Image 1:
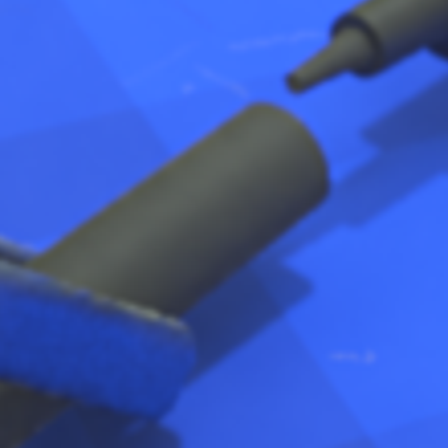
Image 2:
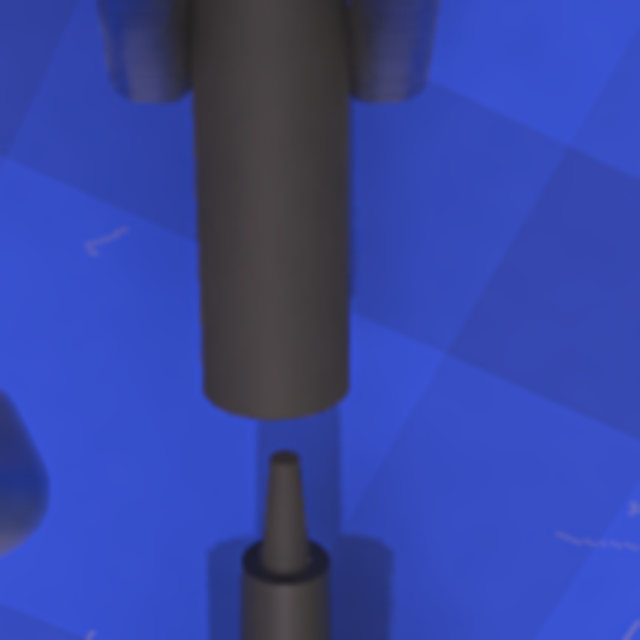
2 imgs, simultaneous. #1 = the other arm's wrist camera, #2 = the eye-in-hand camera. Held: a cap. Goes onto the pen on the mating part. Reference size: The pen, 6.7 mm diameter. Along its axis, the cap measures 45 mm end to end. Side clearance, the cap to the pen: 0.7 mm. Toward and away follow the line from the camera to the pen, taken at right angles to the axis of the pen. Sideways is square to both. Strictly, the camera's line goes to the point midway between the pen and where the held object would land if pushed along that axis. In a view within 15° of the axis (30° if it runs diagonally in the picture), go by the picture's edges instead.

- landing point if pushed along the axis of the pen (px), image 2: (276, 418)
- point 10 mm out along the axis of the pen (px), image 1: (206, 136)
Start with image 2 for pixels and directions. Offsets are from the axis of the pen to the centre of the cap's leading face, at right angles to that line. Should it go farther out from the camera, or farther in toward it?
Farther in toward the camera, 5 mm.
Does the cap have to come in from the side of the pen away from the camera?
Yes
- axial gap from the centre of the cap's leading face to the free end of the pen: 2 mm
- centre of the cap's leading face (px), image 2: (276, 391)
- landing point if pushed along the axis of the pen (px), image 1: (301, 143)
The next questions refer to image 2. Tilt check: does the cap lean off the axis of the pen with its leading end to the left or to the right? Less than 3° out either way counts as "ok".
ok
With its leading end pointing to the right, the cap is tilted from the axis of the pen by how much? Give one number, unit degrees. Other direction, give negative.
1
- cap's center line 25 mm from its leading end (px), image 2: (268, 27)
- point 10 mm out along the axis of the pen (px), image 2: (283, 320)
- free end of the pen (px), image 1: (293, 84)
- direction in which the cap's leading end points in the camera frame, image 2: [0.02, 0.95, 0.32]
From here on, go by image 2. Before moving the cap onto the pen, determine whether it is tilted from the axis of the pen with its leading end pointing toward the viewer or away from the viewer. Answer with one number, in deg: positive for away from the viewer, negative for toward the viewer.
-4
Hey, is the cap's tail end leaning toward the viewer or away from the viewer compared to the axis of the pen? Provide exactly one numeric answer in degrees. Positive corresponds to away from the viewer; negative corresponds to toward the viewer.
4
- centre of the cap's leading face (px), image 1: (284, 154)
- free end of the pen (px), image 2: (284, 457)
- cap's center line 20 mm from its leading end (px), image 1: (107, 288)
